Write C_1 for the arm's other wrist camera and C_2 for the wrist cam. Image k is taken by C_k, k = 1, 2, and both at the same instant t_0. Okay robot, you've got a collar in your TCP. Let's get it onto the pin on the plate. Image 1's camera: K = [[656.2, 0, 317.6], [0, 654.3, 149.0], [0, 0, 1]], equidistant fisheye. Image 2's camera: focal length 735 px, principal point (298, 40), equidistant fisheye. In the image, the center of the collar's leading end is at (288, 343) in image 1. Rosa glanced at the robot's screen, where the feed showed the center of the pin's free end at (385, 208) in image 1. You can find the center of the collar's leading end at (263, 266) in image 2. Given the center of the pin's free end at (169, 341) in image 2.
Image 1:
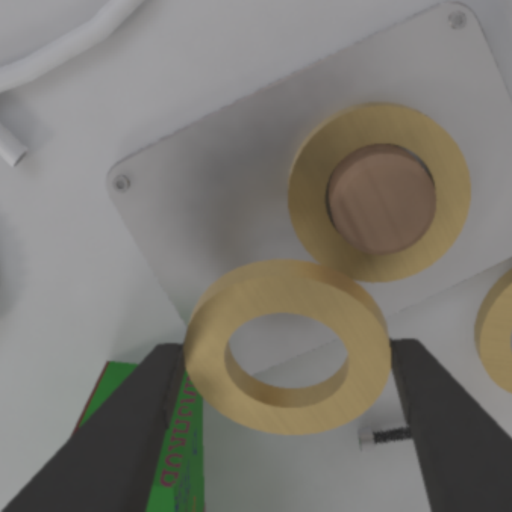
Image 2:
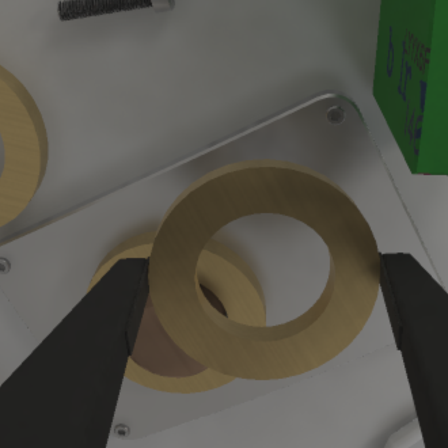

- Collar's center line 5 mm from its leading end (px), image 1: (286, 357)
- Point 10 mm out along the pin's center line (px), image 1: (391, 221)
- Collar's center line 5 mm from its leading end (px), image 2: (264, 275)
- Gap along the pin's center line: 13.2 mm
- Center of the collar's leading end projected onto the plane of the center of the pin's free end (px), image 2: (263, 238)
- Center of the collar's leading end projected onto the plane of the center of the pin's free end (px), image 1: (288, 318)
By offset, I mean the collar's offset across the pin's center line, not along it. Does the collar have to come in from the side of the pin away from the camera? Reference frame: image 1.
Yes
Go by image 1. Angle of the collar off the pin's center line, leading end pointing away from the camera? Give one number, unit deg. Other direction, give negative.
-7.6
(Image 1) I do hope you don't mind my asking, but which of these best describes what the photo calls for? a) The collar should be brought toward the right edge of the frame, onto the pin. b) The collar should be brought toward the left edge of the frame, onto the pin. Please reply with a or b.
a
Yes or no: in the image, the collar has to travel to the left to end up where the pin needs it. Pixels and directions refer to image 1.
No
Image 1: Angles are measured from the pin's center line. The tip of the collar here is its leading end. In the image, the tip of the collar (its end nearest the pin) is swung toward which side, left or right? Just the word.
right
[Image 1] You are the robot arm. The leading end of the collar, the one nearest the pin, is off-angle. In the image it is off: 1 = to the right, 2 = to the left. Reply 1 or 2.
1
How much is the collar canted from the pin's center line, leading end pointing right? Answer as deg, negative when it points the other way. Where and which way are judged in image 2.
-2.7
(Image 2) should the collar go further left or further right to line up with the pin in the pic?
further left
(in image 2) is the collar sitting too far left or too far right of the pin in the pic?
too far right
